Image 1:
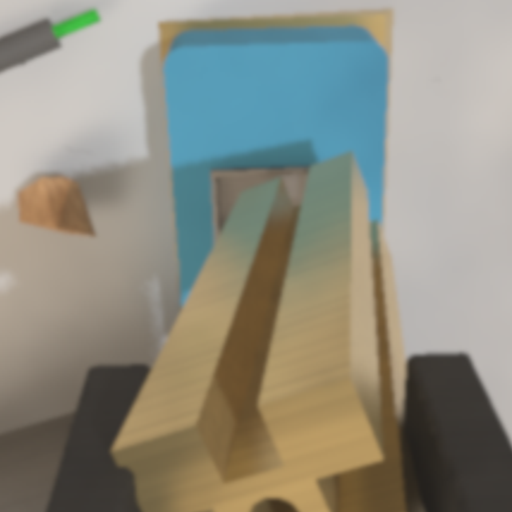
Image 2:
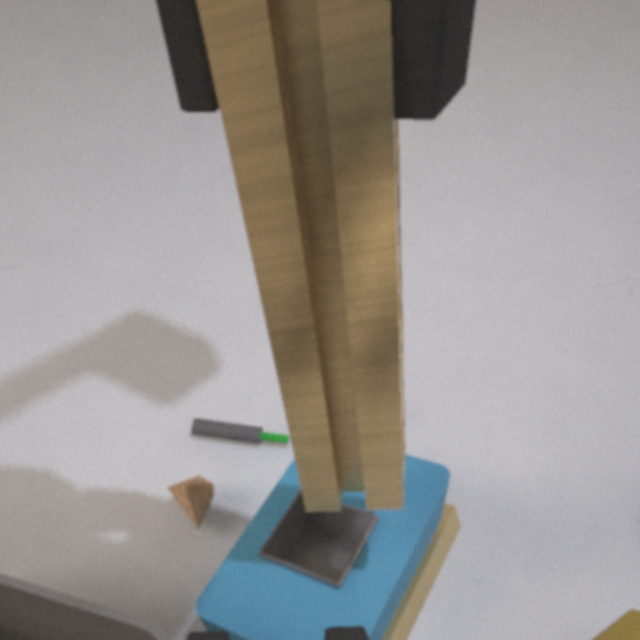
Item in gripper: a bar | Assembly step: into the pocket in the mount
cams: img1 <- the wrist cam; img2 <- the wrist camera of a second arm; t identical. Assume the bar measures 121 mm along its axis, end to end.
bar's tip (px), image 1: x=317, y=224
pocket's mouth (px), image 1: x=270, y=224
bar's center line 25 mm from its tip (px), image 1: x=312, y=256
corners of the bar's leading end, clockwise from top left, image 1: x=241, y=191, x=352, y=150, x=391, y=257, x=284, y=294
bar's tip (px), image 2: x=357, y=478
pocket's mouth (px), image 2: x=318, y=534
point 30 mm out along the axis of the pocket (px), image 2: x=311, y=478
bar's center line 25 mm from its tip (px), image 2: x=350, y=412
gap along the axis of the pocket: 24.7 mm
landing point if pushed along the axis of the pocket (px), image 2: x=357, y=523
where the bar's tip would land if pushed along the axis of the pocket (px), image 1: x=309, y=191
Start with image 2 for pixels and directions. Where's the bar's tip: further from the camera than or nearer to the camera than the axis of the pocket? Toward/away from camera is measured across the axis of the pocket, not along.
further
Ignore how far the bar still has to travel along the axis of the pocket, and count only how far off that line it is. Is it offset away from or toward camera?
Away
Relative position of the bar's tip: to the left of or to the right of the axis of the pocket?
right
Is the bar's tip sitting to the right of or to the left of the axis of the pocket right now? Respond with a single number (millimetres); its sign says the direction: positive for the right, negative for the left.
14.5
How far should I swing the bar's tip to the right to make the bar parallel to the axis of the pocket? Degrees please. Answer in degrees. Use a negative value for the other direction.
-4
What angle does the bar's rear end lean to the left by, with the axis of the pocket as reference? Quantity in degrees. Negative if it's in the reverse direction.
4
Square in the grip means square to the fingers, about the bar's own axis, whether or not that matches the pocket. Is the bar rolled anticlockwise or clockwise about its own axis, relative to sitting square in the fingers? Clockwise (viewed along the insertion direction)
anticlockwise
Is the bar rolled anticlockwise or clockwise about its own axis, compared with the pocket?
anticlockwise
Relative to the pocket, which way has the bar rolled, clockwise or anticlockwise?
anticlockwise
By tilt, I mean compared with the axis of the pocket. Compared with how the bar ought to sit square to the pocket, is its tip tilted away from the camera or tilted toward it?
Toward it
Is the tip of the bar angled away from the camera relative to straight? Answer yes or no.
no
